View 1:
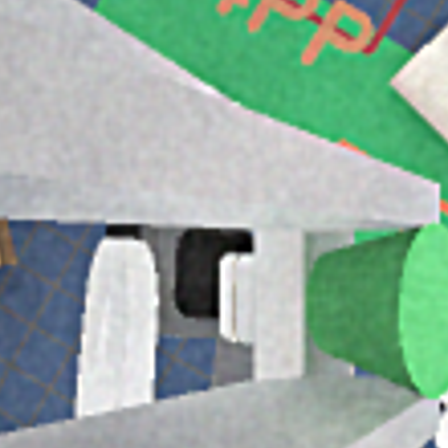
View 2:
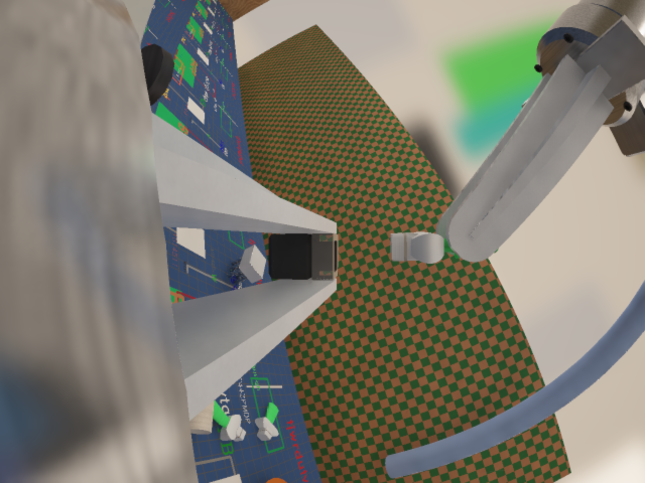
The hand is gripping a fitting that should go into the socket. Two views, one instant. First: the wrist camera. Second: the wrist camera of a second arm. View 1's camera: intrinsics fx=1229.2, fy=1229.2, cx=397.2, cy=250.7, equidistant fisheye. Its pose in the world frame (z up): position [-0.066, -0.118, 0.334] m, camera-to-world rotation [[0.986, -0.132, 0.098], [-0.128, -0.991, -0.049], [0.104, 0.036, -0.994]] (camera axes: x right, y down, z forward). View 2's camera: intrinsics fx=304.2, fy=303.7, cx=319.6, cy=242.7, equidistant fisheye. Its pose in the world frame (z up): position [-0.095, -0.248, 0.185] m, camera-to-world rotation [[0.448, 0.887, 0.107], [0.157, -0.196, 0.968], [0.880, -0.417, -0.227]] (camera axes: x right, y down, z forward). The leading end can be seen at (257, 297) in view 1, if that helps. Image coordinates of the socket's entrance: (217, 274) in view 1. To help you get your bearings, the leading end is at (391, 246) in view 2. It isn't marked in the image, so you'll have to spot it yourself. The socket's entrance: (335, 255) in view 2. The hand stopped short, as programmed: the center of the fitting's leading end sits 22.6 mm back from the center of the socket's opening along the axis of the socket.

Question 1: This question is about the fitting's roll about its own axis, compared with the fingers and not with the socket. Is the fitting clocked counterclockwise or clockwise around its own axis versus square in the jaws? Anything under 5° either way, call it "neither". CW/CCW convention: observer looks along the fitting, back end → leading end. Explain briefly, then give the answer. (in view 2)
Across its leading end, its midline runs from (390, 234) to (391, 259)
Square in the fingers, that would run from (390, 234) to (391, 259)
So it's rolled about 0°
Answer: neither
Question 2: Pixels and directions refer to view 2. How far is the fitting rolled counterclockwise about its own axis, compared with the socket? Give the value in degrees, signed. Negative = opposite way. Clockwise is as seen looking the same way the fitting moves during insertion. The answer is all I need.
3
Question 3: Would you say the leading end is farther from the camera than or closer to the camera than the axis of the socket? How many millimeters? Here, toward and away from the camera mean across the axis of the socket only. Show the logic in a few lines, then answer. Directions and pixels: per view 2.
View 2: leading end at (391, 246), socket at (335, 255)
View 1: leading end at (257, 297), socket at (217, 274)
Let g be the gap along the axis, d the offset away from view 2's camera, and s the offset downward in view 2
s ≈ -3.7 mm
In view 2 it looks 22.1 mm out along the axis: 0.99 g + 0.11 d = 22.1
In view 1 it looks 2.9 mm across the axis (down is positive): -1.0 d + 0.1 s = 2.9
Solving: g = 22.7 mm, d = -3.3 mm
Answer: 3.3 mm closer
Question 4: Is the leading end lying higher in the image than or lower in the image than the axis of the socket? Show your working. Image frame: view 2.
Leading end at (391, 246), socket at (335, 255)
Gap along the axis ≈ 22.6 mm
Pushed straight in, it lands at (334, 246)
Its miss has a component of 9.1 px up in the image
Scale that way ≈ 2.46 px/mm
Offset = 9.1 / 2.46 = 3.7 mm
Answer: Higher
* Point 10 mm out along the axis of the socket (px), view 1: (245, 273)
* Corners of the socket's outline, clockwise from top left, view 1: (179, 228), (257, 234), (254, 318), (175, 315)
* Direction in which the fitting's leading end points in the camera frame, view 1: [-0.49, 0.00, 0.87]
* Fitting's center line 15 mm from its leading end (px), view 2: (428, 245)
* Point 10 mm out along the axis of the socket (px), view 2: (359, 256)
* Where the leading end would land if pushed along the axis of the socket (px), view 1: (191, 295)
